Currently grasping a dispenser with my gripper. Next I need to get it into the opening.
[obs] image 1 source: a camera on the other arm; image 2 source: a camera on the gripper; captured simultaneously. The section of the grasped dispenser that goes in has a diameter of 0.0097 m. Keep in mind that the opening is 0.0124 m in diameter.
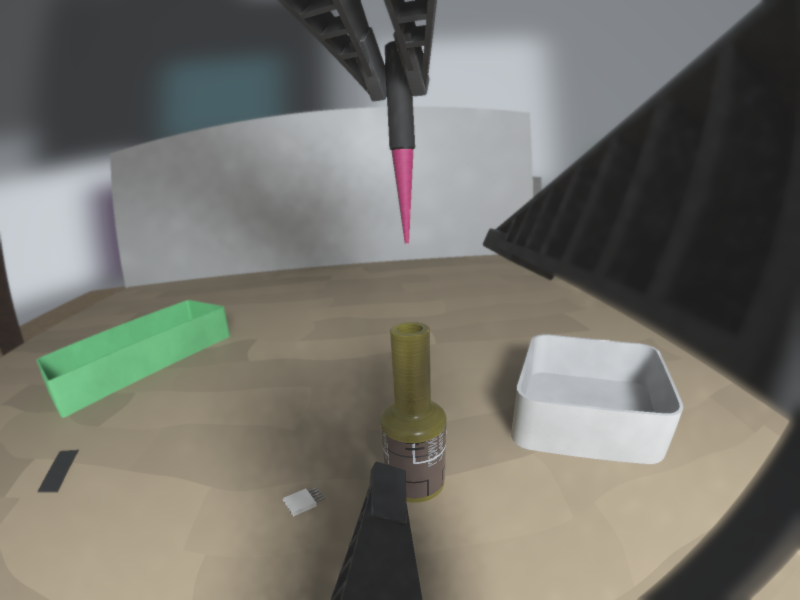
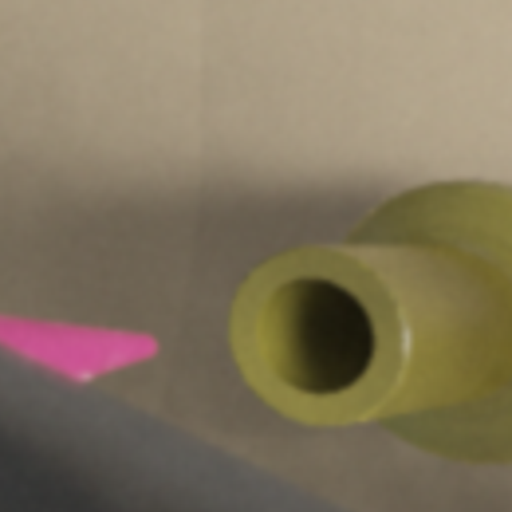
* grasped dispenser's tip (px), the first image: (406, 243)
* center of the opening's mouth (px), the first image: (409, 328)
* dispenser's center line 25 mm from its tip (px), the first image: (404, 187)
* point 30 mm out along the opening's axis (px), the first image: (407, 266)
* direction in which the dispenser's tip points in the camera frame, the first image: [0.05, 0.96, 0.29]
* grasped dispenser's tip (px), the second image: (145, 345)
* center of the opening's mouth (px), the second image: (314, 335)
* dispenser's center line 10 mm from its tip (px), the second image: (96, 350)
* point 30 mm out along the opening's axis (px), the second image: (198, 347)
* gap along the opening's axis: 40.4 mm
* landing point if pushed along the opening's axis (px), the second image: (309, 330)
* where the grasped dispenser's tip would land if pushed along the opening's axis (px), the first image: (410, 328)

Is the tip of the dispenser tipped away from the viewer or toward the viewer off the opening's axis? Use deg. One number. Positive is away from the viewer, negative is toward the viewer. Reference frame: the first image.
0.0
